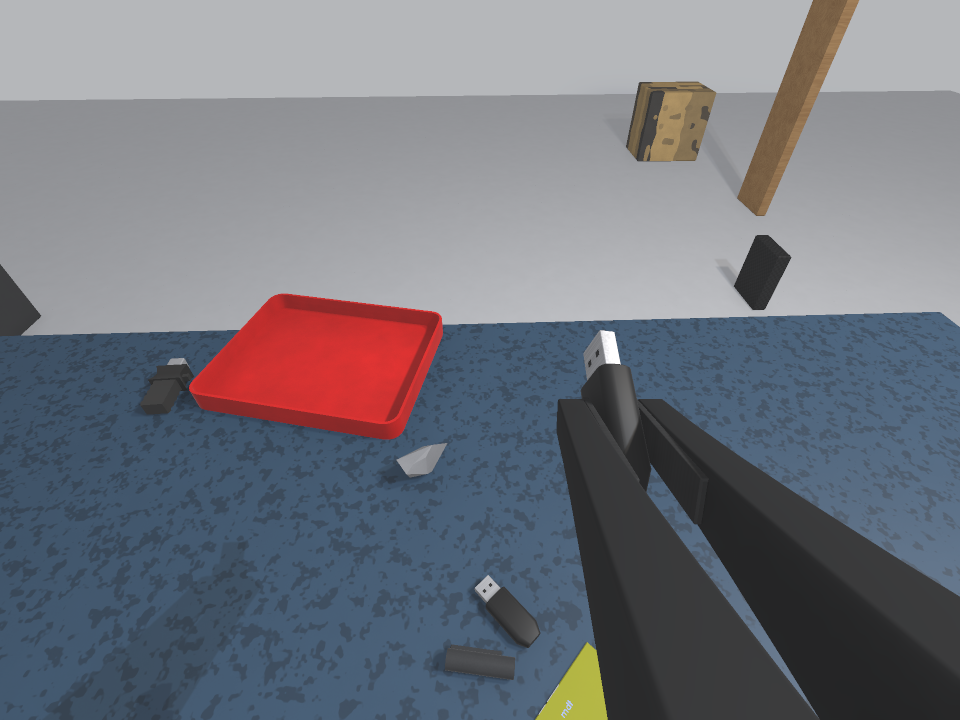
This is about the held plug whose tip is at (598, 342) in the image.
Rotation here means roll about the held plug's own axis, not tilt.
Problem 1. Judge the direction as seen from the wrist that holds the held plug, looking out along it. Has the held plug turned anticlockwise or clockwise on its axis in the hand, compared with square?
Clockwise
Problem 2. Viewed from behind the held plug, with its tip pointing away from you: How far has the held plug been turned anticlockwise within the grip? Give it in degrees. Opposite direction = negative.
-11
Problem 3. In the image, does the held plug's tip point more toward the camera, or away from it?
Away
